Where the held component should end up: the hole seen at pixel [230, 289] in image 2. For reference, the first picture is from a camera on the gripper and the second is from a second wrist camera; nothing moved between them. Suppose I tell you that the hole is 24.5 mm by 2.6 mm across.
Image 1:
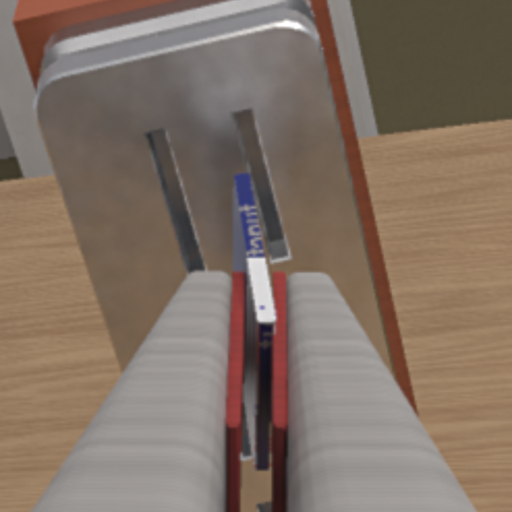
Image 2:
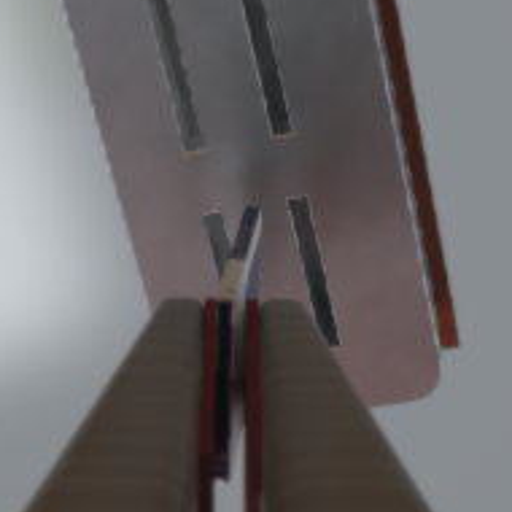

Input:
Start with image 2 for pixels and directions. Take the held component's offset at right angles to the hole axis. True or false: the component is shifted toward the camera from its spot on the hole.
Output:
True
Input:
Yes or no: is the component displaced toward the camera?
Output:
Yes
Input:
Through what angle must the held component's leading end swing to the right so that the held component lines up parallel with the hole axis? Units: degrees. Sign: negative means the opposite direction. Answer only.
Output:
-3
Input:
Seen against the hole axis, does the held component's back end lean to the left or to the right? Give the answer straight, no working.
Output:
Left
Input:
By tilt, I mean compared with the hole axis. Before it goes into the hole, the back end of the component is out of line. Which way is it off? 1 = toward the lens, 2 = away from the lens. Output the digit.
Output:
1
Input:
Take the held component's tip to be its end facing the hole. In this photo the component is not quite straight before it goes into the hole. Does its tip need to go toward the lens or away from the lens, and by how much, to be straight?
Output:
Toward the lens, 5°
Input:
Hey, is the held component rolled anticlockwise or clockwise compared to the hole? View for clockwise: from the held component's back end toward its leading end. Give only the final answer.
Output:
Clockwise
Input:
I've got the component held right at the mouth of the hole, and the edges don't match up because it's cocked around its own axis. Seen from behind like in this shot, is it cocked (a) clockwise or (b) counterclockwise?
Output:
a
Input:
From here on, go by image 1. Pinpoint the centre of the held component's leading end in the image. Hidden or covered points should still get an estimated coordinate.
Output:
(240, 245)
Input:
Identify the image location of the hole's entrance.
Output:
(261, 187)
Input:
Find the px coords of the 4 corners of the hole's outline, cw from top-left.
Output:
(233, 114), (251, 110), (289, 257), (271, 261)
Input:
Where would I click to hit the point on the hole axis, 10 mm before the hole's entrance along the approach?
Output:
(266, 221)
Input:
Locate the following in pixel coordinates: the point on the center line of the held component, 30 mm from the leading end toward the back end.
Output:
(263, 388)
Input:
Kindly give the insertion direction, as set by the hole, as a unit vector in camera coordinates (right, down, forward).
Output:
[-0.06, -0.46, 0.88]
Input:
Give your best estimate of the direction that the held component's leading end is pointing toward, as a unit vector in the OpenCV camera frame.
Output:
[-0.11, -0.54, 0.83]
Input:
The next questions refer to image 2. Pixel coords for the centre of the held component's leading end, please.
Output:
(251, 288)
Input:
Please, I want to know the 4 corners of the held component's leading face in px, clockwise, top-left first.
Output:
(246, 205), (261, 206), (256, 367), (241, 366)
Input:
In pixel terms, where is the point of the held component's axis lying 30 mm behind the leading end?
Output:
(225, 385)
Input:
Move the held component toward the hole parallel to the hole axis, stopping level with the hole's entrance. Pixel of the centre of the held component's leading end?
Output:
(254, 261)
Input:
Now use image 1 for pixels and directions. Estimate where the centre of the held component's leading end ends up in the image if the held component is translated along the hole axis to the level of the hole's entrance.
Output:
(237, 217)
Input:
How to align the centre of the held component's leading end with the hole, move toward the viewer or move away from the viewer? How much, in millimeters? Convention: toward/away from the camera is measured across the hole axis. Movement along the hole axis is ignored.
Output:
Toward, 4.4 mm
